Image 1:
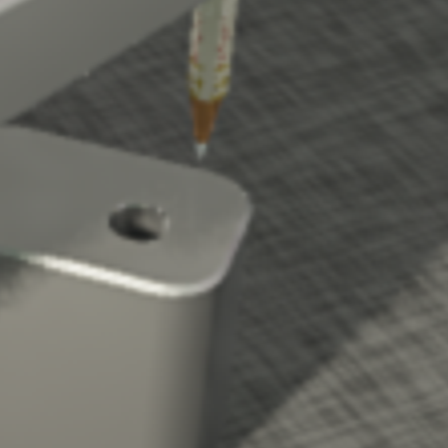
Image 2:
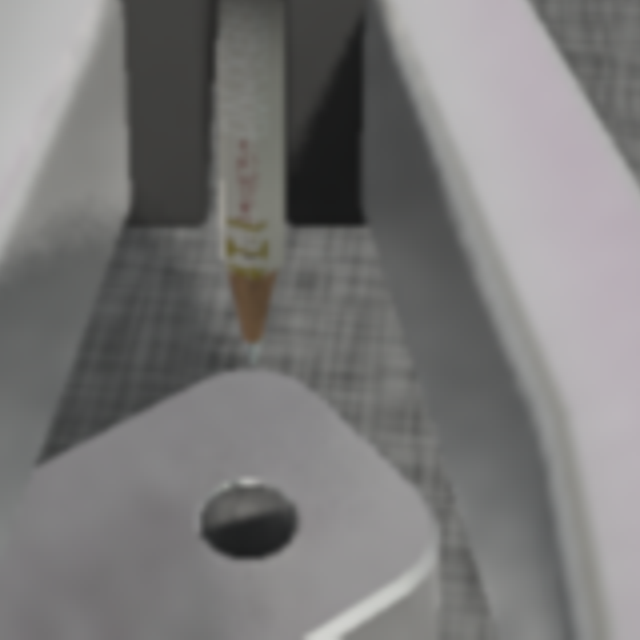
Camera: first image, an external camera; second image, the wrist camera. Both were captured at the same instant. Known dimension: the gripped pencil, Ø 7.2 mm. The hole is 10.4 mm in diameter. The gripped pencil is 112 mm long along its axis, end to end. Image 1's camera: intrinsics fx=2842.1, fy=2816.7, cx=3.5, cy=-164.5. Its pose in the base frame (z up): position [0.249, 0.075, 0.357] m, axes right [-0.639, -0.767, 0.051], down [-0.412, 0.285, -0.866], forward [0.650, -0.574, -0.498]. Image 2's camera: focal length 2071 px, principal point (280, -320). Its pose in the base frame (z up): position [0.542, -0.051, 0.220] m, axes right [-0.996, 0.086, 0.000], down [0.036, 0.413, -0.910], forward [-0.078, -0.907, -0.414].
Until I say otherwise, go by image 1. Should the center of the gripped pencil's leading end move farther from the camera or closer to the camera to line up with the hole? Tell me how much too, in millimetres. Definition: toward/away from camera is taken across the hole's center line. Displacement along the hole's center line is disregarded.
7.9 mm closer
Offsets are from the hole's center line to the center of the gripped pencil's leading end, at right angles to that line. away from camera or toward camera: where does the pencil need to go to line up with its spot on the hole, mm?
toward camera, 7.9 mm
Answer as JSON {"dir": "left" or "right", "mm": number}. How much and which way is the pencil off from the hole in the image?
{"dir": "right", "mm": 9.5}
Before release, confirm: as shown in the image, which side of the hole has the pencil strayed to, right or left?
Right
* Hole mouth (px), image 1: (138, 222)
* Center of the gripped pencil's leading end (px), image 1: (199, 157)
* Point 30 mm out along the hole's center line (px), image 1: (151, 83)
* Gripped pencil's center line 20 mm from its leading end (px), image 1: (209, 65)
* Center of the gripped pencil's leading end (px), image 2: (252, 363)
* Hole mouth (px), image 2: (248, 519)
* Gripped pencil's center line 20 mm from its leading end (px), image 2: (251, 215)
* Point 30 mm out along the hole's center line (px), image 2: (246, 294)
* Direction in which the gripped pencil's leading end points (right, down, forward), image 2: [0.00, 0.91, 0.41]
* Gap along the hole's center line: 9.8 mm
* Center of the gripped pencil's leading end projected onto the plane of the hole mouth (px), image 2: (253, 431)
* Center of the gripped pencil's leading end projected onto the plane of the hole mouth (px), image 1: (194, 201)
